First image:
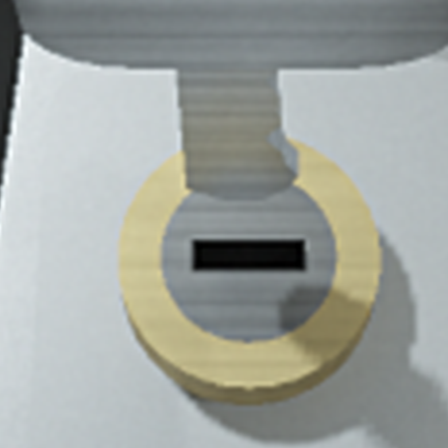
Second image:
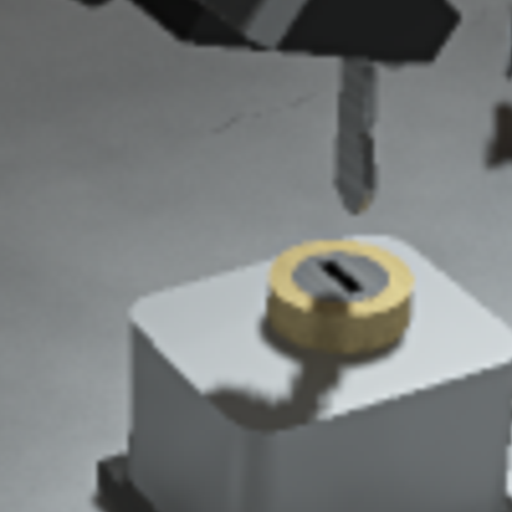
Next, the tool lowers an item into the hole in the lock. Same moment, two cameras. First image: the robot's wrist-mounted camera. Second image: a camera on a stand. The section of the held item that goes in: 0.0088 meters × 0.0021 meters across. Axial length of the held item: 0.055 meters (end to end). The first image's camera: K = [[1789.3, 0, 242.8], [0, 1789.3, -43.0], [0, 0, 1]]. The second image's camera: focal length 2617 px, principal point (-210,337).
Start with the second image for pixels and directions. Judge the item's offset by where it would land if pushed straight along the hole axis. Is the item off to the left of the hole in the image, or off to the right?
It's off to the right.
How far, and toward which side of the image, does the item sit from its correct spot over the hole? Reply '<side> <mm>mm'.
right 1.4mm
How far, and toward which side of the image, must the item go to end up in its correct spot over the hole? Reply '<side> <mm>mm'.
left 1.4mm
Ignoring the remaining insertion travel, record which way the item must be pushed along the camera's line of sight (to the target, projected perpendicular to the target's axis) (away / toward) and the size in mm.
Toward, 1.5 mm
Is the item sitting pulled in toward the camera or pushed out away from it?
Pushed out away from the camera, 1.5 mm.
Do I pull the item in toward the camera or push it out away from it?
Pull it in toward the camera, 1.5 mm.
